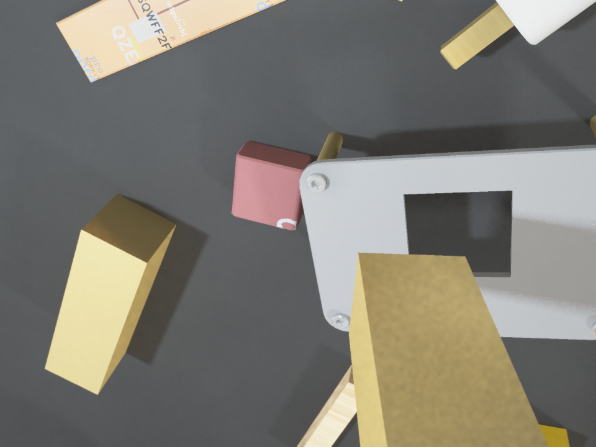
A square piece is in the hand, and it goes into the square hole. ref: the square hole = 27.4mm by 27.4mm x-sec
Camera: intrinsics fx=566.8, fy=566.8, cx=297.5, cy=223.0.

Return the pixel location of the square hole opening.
(458, 236)
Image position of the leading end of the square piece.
(404, 297)
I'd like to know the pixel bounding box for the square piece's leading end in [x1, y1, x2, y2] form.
[348, 252, 465, 337]
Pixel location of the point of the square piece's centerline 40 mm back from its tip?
(438, 436)
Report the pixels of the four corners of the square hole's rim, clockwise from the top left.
(403, 194), (513, 190), (510, 277), (410, 276)
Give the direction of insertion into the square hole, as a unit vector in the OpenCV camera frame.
[0.23, -0.53, 0.81]
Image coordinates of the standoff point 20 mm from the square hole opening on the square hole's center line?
(458, 282)
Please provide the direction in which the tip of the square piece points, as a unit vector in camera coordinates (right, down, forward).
[0.01, -0.51, 0.86]
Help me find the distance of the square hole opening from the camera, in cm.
16.0 cm
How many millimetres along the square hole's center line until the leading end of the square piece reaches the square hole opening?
26.6 mm
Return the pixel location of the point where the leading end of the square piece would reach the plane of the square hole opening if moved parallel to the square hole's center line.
(411, 235)
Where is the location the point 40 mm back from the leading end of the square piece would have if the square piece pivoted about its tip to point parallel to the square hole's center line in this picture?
(387, 438)
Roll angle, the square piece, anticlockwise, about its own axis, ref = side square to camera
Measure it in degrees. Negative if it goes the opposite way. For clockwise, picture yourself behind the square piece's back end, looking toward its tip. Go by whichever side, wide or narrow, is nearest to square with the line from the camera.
-19
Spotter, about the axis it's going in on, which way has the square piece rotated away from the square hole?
Clockwise
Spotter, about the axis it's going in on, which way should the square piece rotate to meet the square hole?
Counterclockwise
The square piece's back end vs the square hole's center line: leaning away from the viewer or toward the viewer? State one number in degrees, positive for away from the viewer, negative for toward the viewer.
-1
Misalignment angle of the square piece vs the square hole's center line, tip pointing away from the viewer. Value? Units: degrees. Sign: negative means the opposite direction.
1
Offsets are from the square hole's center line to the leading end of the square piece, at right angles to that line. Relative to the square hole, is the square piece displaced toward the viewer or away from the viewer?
Away from the viewer
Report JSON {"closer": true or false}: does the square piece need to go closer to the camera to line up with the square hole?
{"closer": true}
